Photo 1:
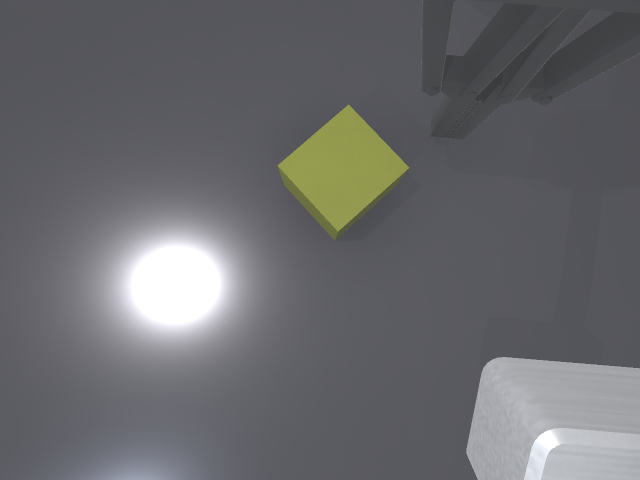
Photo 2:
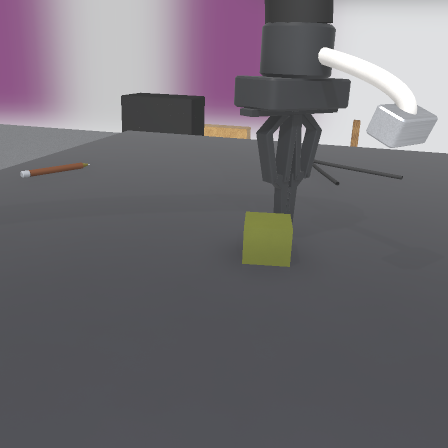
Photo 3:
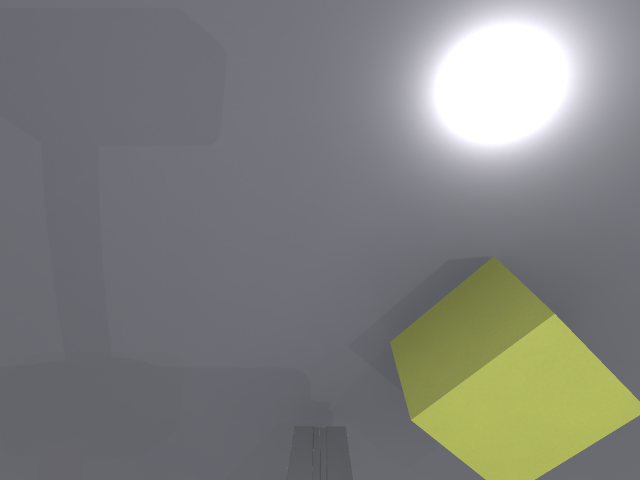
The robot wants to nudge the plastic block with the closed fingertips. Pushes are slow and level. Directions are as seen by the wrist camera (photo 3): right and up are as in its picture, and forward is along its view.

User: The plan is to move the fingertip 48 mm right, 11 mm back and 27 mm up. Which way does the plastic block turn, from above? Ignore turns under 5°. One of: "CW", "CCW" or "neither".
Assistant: neither

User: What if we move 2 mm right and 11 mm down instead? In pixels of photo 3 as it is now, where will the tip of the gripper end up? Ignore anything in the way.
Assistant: (325, 469)

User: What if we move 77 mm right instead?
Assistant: (544, 438)

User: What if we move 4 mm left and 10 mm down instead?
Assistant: (308, 468)

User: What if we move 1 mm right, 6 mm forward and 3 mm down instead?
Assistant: (323, 437)

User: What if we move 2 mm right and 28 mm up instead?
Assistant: (325, 356)
